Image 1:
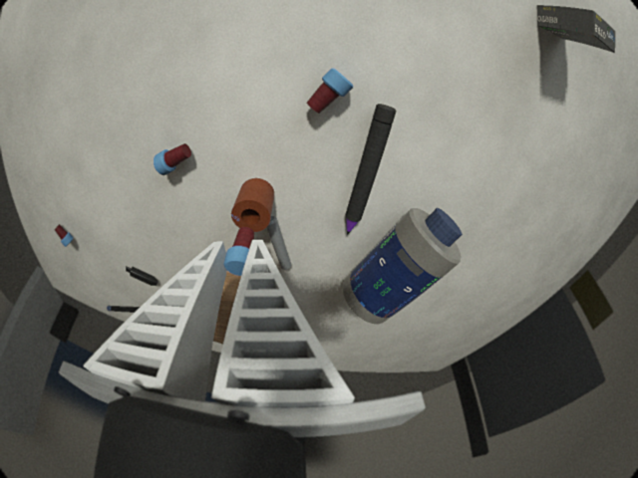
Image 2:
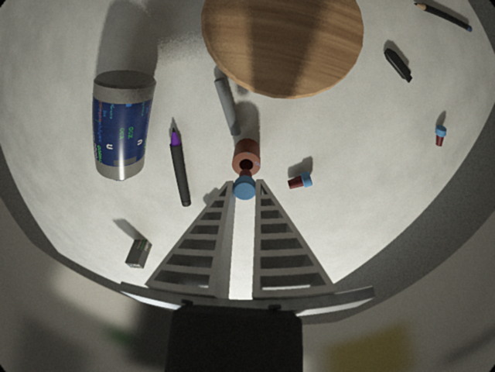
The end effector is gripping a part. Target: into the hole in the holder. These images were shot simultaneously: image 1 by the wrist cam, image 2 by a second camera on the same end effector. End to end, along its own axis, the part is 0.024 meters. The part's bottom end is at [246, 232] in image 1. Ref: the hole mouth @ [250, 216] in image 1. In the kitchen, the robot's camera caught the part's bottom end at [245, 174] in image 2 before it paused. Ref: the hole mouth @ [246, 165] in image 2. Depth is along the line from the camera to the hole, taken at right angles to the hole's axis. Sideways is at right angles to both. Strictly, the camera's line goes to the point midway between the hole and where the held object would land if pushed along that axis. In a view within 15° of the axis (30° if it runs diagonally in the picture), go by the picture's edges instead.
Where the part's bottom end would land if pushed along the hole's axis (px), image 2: [246, 164]
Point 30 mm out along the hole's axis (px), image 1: [241, 252]
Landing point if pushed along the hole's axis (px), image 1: [250, 217]
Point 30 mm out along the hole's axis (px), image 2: [244, 188]
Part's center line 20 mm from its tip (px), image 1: [239, 262]
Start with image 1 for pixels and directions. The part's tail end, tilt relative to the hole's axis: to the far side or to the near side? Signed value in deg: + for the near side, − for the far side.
-7
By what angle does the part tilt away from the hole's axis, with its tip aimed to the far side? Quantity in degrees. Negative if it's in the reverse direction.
-7
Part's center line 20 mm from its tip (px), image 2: [244, 188]
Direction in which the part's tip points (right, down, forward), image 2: [0.02, -0.53, 0.85]
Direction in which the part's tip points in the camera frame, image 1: [-0.02, -0.76, 0.65]
